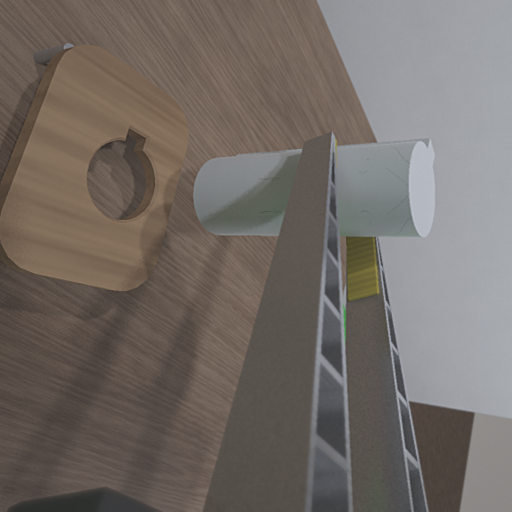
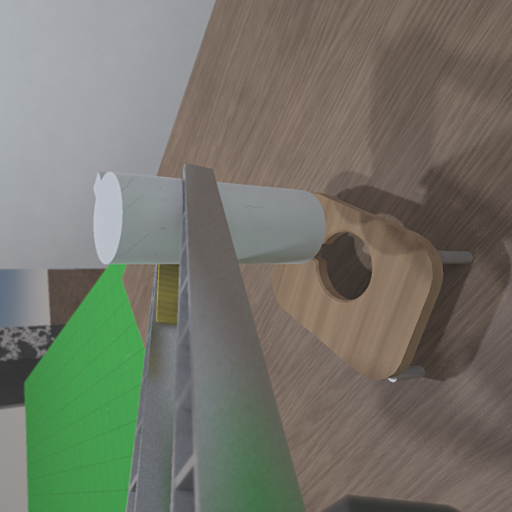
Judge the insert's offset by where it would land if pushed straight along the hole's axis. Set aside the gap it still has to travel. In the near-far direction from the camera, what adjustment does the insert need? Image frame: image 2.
Move it farther from the camera.
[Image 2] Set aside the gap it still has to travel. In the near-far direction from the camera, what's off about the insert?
It's too near the camera.
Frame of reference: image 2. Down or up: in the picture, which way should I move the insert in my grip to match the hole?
down
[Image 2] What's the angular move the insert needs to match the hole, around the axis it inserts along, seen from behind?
22.7 degrees counterclockwise
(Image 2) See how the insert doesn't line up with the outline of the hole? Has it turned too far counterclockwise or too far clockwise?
clockwise
